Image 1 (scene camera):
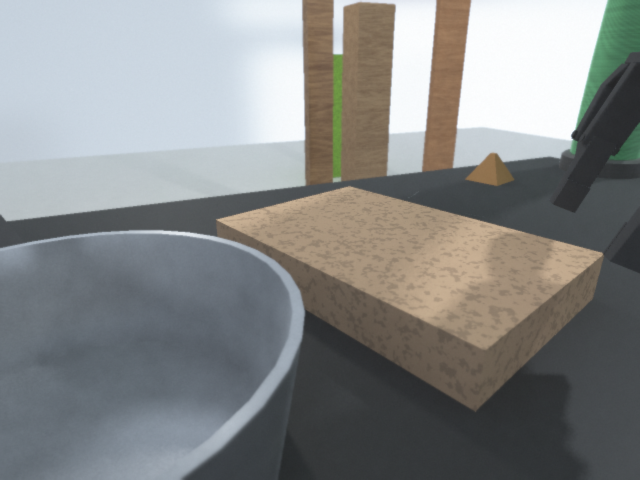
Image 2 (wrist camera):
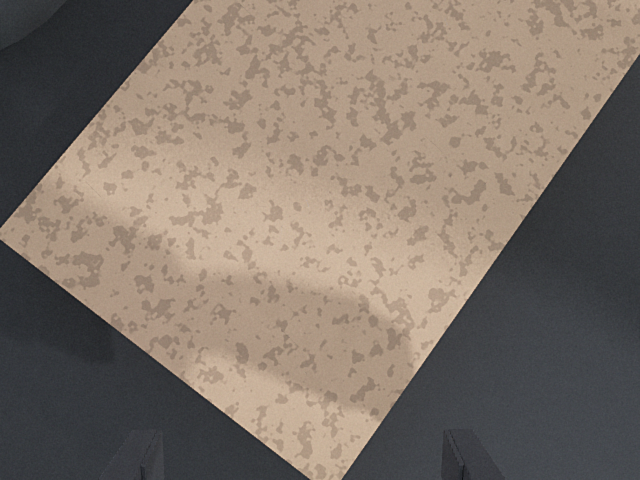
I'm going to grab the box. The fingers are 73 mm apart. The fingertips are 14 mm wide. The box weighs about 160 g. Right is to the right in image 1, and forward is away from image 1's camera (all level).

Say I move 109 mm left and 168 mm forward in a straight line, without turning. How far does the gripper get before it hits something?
All the way
